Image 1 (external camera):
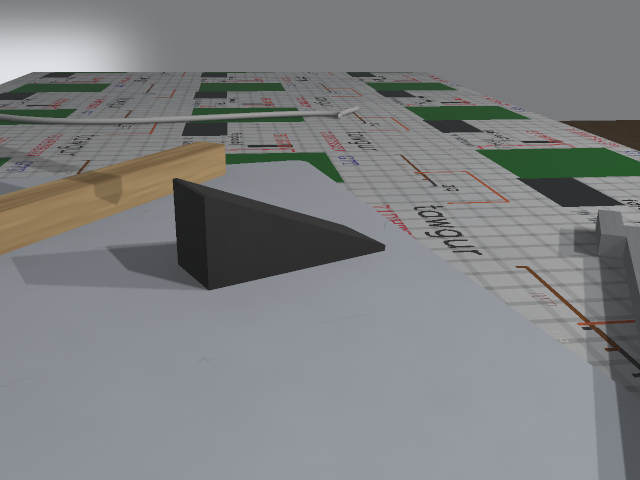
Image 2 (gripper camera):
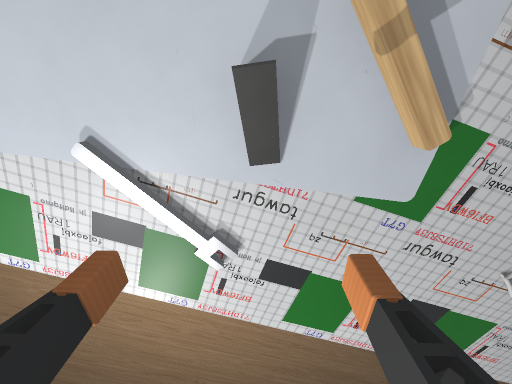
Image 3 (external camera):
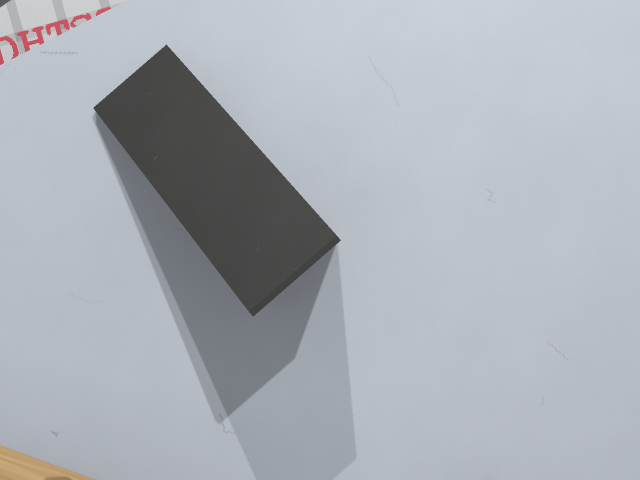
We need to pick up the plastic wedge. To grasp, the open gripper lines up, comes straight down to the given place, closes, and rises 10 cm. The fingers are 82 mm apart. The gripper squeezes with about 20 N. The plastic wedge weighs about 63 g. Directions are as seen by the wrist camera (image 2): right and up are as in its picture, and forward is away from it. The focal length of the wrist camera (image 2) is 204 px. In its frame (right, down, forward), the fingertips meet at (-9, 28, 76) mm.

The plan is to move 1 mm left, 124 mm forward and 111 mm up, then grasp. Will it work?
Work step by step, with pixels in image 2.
Open fingertips: (204, 108) and (288, 107)
Their height above the table: 8 mm
Way in: clear.
The fingers overlap it by 23 mm from their tips.
Width at the pads: 34 mm
Once gripped, the pads press on it head-on.
Weight: about 63 g
Center of mass: (258, 107), 1 mm horizontally from the middle of where it's gripped
The pads can hold that.
Answer: Yes.
